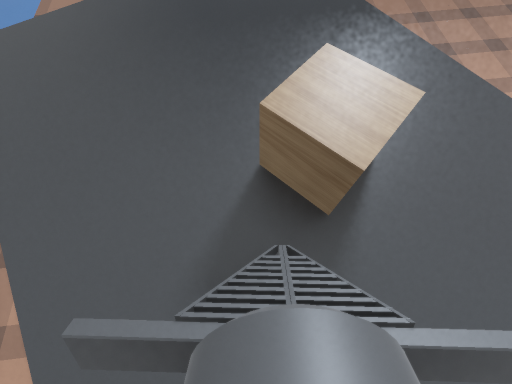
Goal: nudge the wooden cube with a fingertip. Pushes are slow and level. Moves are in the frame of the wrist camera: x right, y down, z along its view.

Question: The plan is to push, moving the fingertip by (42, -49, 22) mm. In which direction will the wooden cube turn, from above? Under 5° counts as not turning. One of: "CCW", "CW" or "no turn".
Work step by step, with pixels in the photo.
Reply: The push goes from (281, 248) to (352, 151).
In the photo, it goes mostly up.
The center of mass is at (327, 134). Projected to the push's height, it's at (334, 119).
The push's line passes right of the center of mass.
Pushing up, right of the center of mass, turns it counterclockwise.
Answer: CCW

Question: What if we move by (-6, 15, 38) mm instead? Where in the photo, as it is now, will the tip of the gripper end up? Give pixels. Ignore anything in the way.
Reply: (265, 258)

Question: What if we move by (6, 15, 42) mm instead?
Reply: (284, 255)

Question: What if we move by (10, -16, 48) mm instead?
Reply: (288, 207)

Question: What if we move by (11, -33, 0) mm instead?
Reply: (304, 179)

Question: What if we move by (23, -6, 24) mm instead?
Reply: (318, 228)

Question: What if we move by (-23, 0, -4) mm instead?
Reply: (232, 250)

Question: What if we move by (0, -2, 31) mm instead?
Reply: (276, 232)
